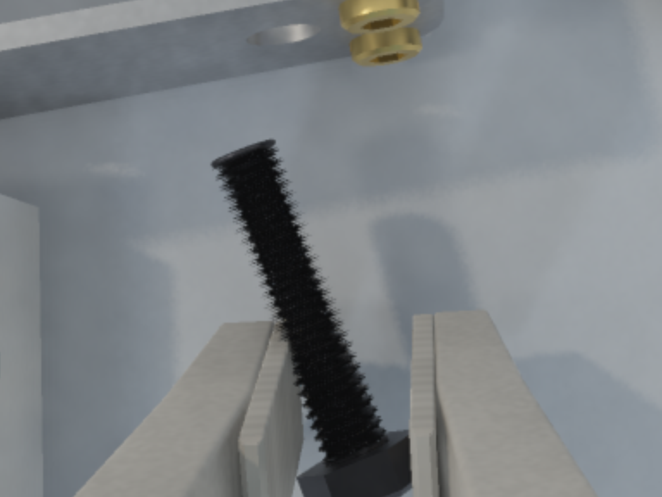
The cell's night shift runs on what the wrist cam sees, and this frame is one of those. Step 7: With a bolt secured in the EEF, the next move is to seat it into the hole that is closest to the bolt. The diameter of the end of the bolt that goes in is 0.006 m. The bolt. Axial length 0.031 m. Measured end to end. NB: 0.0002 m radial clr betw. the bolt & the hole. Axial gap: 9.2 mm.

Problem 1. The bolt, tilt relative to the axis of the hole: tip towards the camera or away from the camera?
Towards
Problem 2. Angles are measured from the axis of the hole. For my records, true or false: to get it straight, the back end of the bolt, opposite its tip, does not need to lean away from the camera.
True
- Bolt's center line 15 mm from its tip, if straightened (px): [271, 328]
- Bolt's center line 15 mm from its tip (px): [306, 318]
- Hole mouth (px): [283, 35]
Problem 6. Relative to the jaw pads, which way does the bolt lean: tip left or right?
Left
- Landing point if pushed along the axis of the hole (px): [225, 44]
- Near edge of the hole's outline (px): [282, 26]
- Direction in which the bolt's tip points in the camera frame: [-0.36, -0.93, 0.05]
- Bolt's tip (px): [242, 150]
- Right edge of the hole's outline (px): [320, 29]
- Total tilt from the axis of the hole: 12°
